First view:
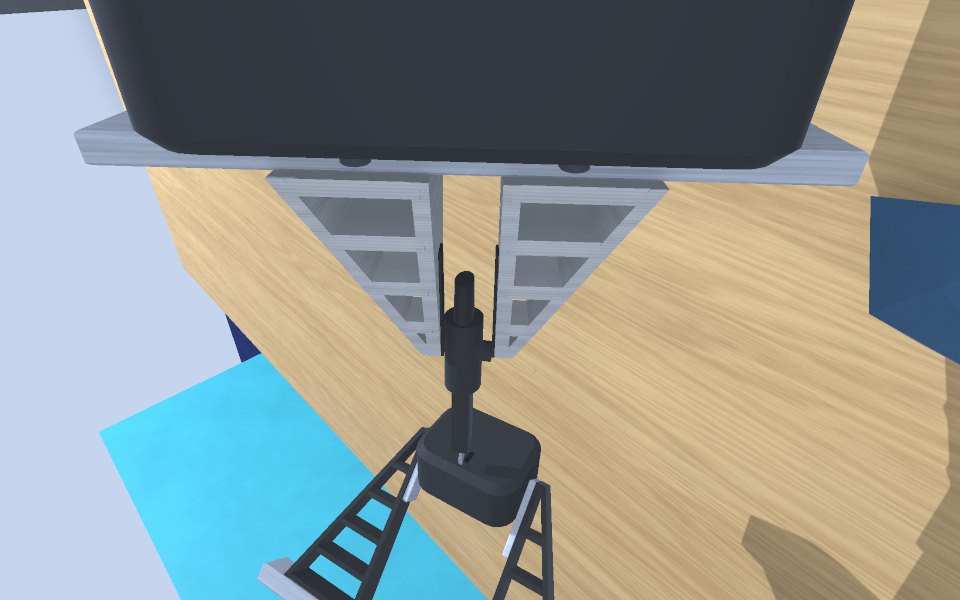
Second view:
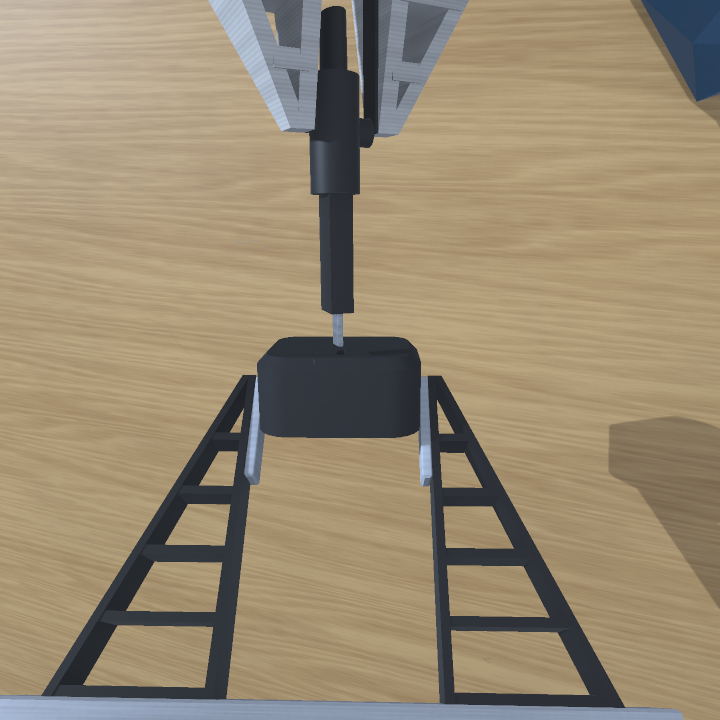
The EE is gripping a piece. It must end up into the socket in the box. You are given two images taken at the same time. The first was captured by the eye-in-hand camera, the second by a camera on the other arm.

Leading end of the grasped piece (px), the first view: (461, 459)
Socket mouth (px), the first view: (469, 457)
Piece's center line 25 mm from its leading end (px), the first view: (462, 392)
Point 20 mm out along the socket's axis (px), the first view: (470, 406)
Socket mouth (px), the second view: (340, 352)
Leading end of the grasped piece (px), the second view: (337, 344)
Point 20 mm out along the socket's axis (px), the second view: (339, 253)
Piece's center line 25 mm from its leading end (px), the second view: (335, 213)
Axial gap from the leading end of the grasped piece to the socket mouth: 2.4 mm
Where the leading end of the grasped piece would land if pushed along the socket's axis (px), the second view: (337, 356)
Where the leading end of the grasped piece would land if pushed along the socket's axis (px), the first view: (461, 465)

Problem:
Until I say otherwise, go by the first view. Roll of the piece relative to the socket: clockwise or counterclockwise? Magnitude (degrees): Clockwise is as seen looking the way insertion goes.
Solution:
22° counterclockwise

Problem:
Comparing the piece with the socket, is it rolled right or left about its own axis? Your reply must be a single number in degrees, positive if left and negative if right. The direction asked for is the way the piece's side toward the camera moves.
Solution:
-22

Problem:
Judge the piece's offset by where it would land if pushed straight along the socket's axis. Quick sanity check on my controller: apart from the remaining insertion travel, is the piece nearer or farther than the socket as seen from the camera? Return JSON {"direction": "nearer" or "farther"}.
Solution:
{"direction": "nearer"}

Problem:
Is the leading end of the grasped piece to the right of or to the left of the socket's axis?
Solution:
Left
